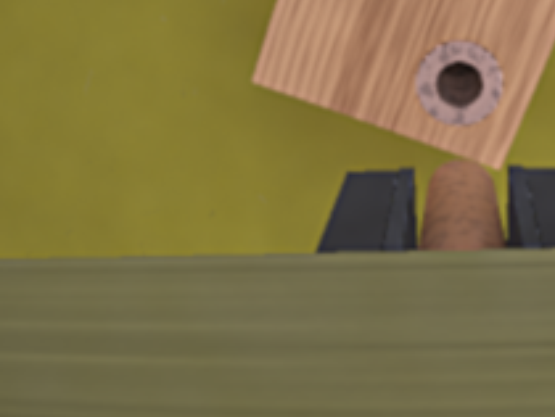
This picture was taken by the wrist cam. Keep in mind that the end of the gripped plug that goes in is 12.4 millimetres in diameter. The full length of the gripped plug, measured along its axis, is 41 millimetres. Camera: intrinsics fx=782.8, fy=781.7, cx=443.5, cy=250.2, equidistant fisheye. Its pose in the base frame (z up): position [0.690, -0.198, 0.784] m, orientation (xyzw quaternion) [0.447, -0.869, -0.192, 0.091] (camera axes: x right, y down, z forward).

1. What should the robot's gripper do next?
It's lined up and straight, so slide it straight in.
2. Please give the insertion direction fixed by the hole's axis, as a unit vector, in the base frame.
[0.00, 0.00, -1.00]
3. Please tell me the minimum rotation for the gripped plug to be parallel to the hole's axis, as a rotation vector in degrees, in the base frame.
[0, 0, 0]
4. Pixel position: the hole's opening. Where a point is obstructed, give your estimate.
(459, 84)
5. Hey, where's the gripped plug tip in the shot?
(461, 191)
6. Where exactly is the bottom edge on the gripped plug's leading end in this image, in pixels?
(461, 222)
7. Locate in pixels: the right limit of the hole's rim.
(483, 84)
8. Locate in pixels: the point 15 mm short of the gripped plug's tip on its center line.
(462, 225)
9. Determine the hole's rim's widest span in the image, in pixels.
48 px
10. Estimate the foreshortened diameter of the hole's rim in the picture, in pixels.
46 px
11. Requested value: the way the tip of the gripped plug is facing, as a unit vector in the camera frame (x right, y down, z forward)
[0.01, -0.42, 0.91]
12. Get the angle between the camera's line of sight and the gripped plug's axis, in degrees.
20 deg
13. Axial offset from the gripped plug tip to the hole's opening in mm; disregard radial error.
Can't tell exactly from nearly end-on: about 78 to 100 mm. A side view would help.
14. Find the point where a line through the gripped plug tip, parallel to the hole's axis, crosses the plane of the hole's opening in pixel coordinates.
(459, 84)
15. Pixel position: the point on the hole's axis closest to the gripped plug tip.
(461, 191)
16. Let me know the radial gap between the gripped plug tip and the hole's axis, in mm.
0 mm
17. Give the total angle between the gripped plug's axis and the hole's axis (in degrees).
0 deg
